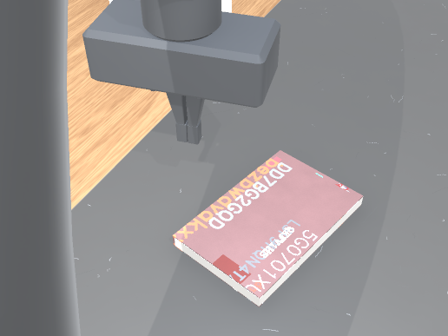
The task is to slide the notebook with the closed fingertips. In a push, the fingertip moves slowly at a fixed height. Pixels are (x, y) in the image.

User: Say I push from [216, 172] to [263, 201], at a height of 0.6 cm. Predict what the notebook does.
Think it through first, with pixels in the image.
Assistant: In the image, it goes mostly right.
The center of mass is at [270, 219].
The push's line passes above the center of mass.
Pushing right, above the center of mass, turns it clockwise.
Answer: It slides, and turns clockwise by about 10° (seen from above).
